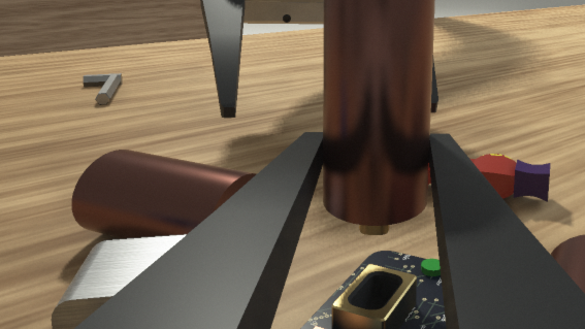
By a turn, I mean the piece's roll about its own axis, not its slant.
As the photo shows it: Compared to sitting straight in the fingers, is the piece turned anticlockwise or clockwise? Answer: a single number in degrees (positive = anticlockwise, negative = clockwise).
0
